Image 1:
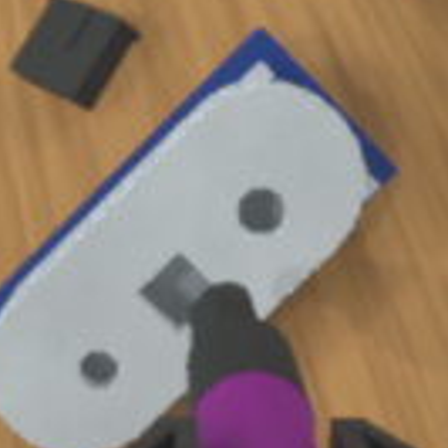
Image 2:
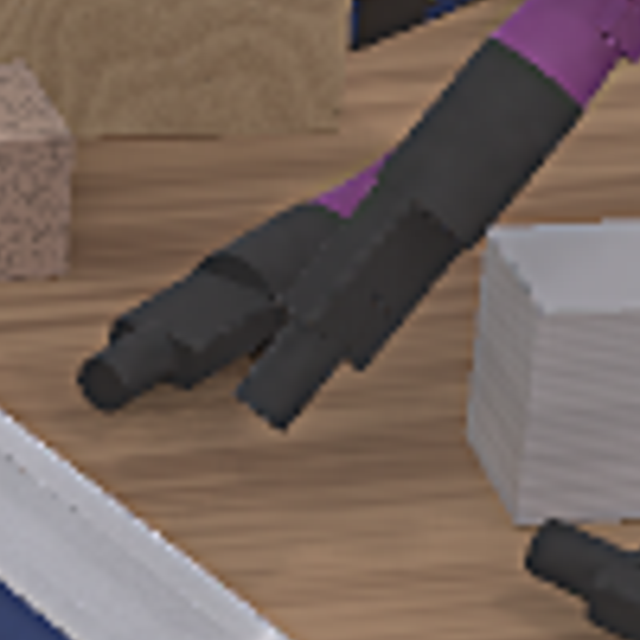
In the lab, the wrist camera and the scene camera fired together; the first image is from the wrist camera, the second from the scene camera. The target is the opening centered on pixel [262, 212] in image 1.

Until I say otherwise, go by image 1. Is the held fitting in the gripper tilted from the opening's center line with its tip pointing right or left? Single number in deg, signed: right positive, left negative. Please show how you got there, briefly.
Tip at (228, 304)
50 mm back along its center line: (250, 419)
If it were straight, that would be at (250, 419)
The difference has a component of 0.0 px right
At about 8.17 px/mm, that's 0.0 / 8.17 = 0.0 mm
Its back end leans asin(0.0 / 50) = 0° that way
Answer: 0

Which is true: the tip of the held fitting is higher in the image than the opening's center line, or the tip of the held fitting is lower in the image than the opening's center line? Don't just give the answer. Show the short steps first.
Tip at (228, 304), opening at (262, 212)
Gap along the axis ≈ 19.9 mm
Pushed straight in, it lands at (223, 274)
Its miss has a component of 61.3 px down in the image
Scale that way ≈ 5.3 px/mm
Offset = 61.3 / 5.3 = 11.6 mm
Answer: lower
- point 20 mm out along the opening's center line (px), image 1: (272, 236)
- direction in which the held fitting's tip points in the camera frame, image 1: [0.01, -0.22, 0.97]
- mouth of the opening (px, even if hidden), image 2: (82, 480)
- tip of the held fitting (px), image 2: (257, 413)
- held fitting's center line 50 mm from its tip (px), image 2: (517, 97)
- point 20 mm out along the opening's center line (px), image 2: (183, 356)
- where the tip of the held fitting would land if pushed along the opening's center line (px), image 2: (154, 538)

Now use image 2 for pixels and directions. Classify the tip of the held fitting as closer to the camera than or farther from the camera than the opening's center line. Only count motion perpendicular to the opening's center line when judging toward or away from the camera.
closer

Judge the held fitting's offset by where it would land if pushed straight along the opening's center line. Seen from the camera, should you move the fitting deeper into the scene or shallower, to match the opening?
Deeper
